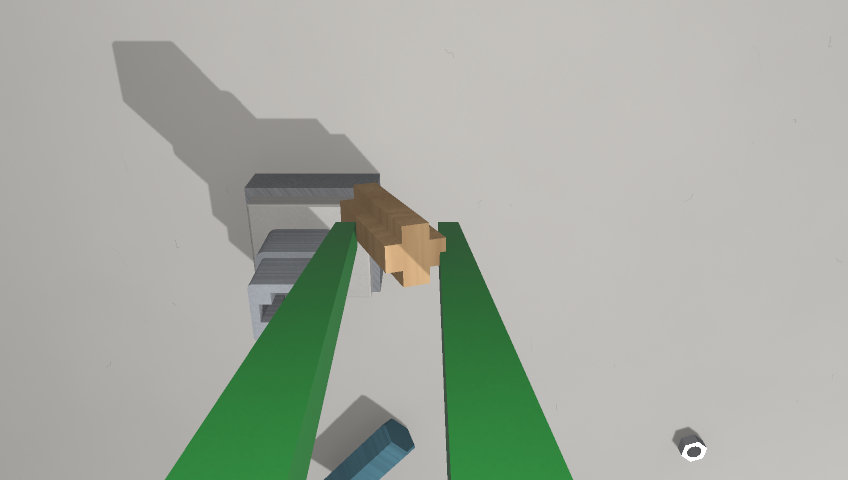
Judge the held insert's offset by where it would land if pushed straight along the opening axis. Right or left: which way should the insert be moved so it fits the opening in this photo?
left

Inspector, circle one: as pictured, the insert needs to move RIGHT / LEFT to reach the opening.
Left

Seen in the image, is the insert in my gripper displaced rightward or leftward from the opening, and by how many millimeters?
Rightward, 12.4 mm

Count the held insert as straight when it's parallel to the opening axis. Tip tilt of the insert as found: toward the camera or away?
As found, the tip is tilted 13° away from the camera.

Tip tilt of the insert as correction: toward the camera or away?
As correction, the tip should be tilted 13° toward the camera.

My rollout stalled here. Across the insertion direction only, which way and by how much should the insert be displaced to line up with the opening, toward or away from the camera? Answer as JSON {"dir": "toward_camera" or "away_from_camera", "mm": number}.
{"dir": "away_from_camera", "mm": 41.1}

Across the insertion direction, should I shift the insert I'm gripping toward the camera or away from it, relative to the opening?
I should shift it away from the camera.

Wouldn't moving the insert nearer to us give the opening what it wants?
No

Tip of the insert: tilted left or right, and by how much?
Left by 18°
